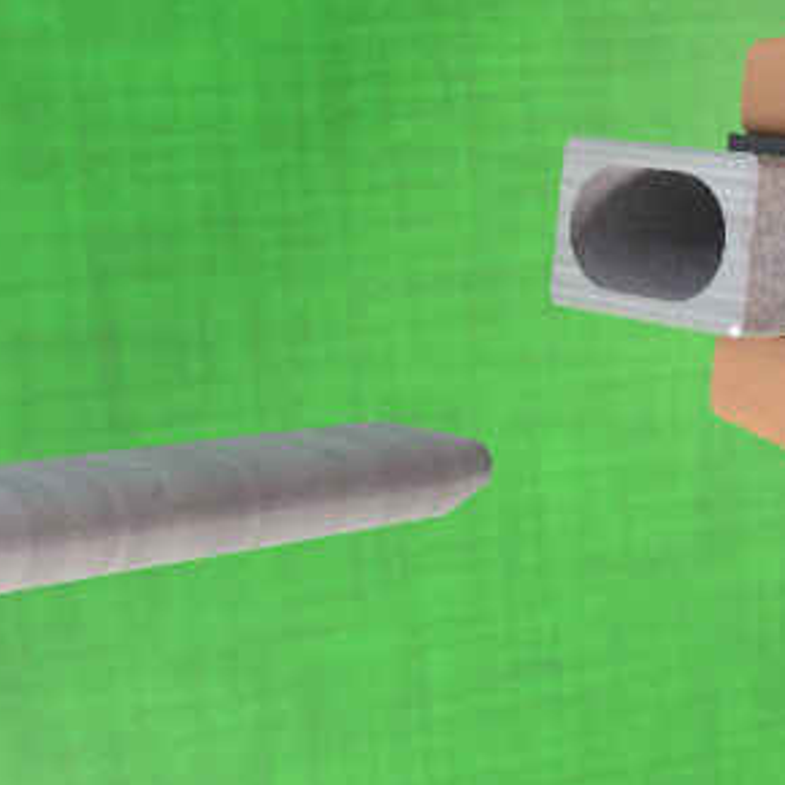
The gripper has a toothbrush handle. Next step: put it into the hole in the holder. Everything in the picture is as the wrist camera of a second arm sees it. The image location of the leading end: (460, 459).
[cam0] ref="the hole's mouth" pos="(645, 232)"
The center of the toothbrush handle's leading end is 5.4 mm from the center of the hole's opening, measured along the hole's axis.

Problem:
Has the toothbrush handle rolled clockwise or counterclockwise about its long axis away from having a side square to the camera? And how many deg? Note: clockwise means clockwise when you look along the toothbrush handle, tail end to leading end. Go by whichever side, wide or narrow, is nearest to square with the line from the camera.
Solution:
clockwise, 15 deg

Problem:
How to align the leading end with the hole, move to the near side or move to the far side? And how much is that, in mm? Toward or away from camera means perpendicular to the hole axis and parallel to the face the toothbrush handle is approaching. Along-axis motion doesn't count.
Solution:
near side, 10 mm

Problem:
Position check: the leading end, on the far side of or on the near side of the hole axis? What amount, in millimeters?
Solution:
far side, 10 mm

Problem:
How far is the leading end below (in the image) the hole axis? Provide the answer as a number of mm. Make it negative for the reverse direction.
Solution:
12

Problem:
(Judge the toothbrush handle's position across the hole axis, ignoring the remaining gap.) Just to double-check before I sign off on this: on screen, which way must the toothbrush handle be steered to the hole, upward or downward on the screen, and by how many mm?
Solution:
Upward, 12 mm

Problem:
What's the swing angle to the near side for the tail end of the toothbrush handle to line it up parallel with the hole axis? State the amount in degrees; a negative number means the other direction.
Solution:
1

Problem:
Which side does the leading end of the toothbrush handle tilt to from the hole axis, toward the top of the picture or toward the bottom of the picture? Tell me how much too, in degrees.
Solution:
up, 2 deg

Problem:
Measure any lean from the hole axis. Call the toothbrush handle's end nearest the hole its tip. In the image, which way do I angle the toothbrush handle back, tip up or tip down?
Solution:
Tip down

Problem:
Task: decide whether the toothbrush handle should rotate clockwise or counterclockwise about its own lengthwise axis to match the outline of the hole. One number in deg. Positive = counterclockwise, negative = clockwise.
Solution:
-1

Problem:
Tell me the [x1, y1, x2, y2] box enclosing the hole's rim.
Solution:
[570, 164, 725, 301]

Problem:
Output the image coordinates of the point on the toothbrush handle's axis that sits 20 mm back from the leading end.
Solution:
(145, 505)

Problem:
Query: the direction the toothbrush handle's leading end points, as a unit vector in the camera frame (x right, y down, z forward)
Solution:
[0.64, -0.03, 0.77]

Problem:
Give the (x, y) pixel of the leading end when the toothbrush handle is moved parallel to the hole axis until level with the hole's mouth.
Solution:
(528, 452)
